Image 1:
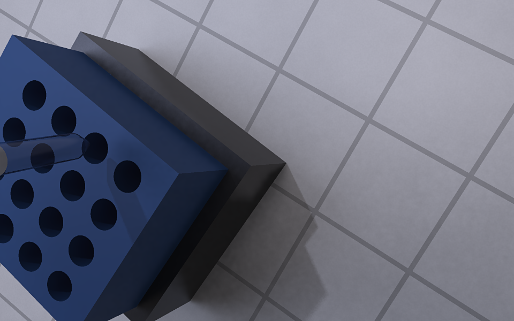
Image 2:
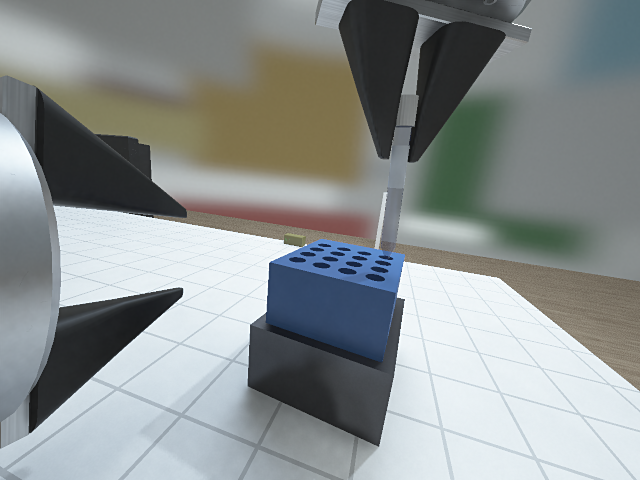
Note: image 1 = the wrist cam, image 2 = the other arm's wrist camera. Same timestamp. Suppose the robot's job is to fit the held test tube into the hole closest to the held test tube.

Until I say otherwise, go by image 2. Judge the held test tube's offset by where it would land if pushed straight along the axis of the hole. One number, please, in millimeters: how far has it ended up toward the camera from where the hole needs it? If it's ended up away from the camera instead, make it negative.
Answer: +2.3 mm

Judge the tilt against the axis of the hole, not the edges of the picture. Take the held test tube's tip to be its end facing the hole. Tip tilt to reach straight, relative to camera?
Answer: 7° toward the camera.

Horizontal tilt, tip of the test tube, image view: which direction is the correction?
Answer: Left

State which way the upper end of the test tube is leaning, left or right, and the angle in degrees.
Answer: Left, 3 degrees

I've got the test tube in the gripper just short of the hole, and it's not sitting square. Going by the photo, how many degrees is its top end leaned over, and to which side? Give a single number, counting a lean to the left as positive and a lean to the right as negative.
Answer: 3°

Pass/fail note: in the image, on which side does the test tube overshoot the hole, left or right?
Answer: Right

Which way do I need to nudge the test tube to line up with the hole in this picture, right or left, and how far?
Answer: Left, 3.0 mm

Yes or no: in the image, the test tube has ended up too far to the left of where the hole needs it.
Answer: No
